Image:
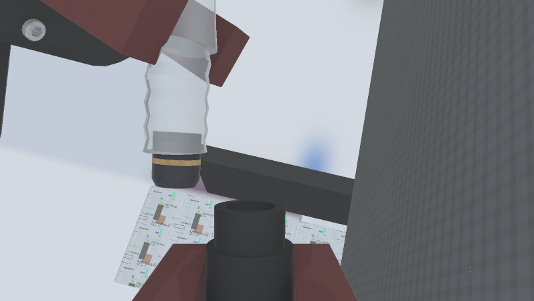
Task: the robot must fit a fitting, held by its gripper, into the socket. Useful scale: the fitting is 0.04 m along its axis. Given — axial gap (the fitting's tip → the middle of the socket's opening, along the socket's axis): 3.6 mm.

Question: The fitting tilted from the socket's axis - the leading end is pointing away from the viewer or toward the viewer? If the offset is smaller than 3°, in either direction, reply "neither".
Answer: neither

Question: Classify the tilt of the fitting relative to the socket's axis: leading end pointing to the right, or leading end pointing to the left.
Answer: Left

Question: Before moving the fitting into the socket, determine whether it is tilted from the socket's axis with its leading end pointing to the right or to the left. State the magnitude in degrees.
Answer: 3° left
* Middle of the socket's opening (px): (250, 205)
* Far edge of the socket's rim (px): (247, 201)
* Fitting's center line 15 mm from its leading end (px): (179, 92)
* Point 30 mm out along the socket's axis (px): (251, 23)
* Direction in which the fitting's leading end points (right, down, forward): [-0.06, 0.99, 0.10]
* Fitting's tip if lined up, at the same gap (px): (250, 184)
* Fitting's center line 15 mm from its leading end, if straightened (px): (174, 92)
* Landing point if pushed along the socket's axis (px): (176, 207)
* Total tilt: 3°
